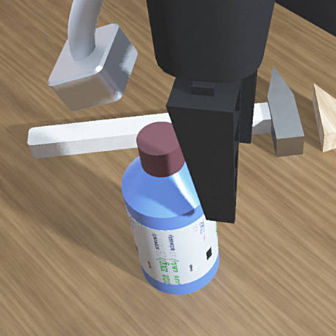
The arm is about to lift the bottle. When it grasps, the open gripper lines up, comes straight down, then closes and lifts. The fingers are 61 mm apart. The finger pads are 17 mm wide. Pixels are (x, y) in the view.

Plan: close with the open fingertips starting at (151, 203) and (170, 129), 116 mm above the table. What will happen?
It's held firmly, and lifts cleanly.
